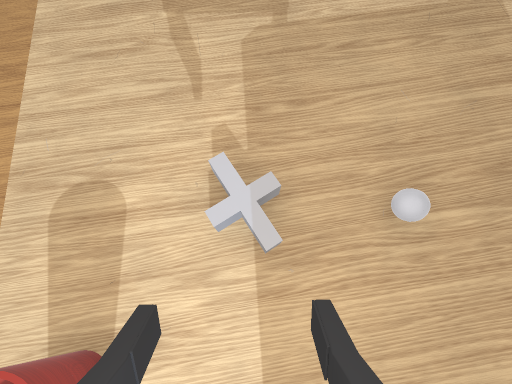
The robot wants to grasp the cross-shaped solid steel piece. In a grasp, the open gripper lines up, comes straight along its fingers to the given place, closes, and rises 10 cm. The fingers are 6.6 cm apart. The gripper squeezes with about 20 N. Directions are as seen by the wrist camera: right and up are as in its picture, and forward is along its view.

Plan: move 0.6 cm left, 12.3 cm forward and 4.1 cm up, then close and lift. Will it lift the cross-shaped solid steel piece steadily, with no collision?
Yes.
